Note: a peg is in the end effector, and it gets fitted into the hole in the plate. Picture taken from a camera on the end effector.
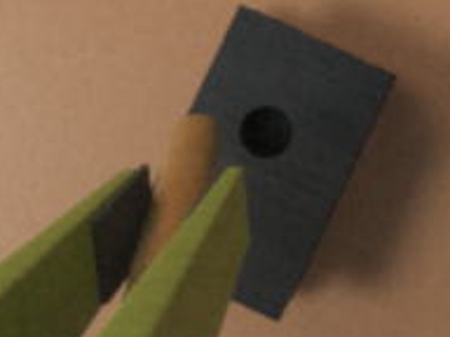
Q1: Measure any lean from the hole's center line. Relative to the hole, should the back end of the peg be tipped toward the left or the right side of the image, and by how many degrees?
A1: Toward the left side, 6.6 degrees
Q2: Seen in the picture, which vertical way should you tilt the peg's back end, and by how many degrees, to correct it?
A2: Up, 20.0°
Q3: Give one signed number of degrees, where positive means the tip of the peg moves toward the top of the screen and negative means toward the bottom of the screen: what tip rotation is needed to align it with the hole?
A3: -20.0
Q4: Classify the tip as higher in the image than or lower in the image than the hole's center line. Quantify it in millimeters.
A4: Higher, 0.4 mm
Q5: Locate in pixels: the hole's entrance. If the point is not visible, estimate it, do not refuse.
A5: [265, 132]
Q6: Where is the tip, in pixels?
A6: [197, 137]
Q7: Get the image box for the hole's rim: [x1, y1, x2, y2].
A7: [239, 105, 292, 159]
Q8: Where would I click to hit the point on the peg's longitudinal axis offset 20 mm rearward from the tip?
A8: [184, 187]
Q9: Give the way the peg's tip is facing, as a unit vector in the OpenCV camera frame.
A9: [-0.13, -0.29, 0.95]
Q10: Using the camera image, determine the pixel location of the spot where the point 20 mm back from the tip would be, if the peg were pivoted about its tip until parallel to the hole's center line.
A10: [168, 145]
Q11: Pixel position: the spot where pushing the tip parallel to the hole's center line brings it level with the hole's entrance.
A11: [221, 130]
